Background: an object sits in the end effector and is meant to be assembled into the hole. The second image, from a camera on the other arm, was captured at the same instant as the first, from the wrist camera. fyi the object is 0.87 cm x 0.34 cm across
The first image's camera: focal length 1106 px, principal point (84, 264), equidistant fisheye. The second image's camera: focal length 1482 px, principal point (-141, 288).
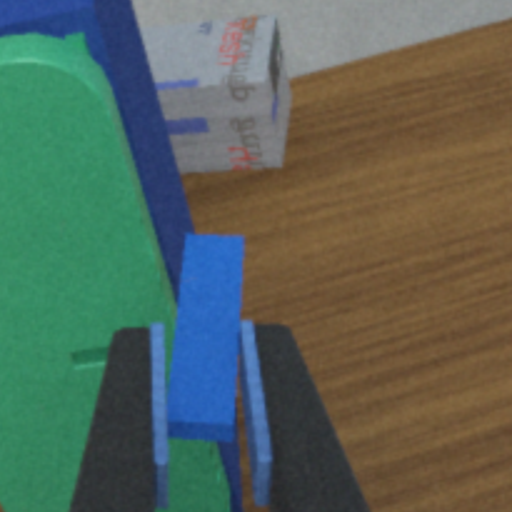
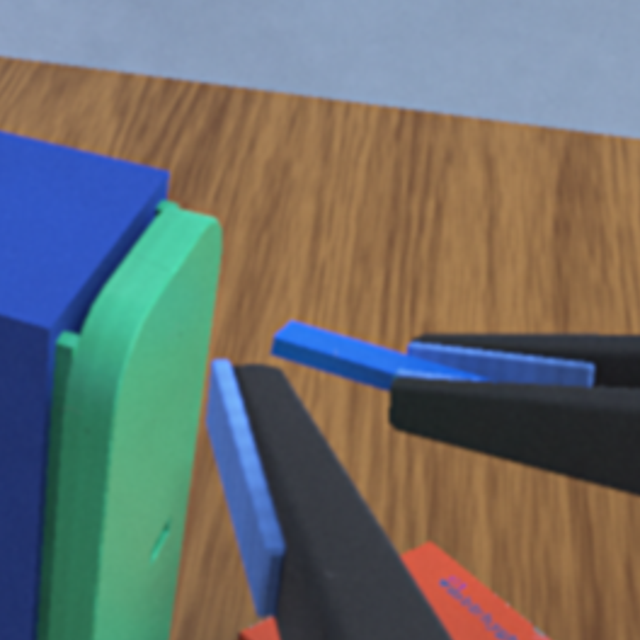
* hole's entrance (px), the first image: (96, 357)
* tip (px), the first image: (214, 244)
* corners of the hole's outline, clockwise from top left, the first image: (69, 354), (118, 346), (123, 360), (75, 367)
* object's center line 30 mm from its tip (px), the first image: (202, 390)
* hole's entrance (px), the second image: (160, 540)
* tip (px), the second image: (280, 337)
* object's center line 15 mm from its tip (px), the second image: (367, 364)
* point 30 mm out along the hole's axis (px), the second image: (335, 601)
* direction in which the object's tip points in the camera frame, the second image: [-0.82, -0.28, 0.50]
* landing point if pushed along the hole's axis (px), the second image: (229, 323)
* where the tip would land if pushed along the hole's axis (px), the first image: (212, 206)

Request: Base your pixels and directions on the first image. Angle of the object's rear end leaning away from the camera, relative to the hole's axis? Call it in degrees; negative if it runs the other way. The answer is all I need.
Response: -1

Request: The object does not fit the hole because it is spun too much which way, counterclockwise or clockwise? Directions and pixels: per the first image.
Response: clockwise

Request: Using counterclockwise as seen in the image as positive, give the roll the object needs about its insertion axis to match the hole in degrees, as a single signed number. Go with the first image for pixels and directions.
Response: 12

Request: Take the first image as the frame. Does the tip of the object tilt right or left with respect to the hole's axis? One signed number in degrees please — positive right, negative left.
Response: 5

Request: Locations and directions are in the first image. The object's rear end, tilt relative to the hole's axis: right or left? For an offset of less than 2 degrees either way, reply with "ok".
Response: left

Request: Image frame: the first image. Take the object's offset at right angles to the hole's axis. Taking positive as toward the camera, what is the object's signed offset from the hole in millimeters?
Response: +34.4 mm

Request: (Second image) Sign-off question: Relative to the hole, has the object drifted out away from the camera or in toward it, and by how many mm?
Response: Out away from the camera, 1.2 mm
